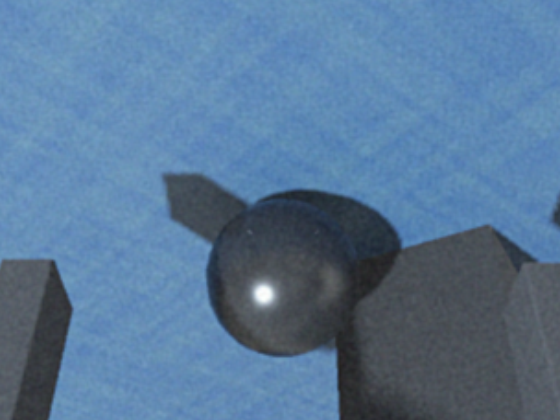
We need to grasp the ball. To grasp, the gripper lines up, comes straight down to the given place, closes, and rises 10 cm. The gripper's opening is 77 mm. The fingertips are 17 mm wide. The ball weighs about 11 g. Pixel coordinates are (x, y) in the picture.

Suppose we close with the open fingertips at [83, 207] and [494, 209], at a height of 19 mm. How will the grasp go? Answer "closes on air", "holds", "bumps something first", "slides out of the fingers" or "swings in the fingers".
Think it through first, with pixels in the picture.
Way in: clear.
Between the pads: nothing. They close 3 mm to the side of it.
Answer: closes on air
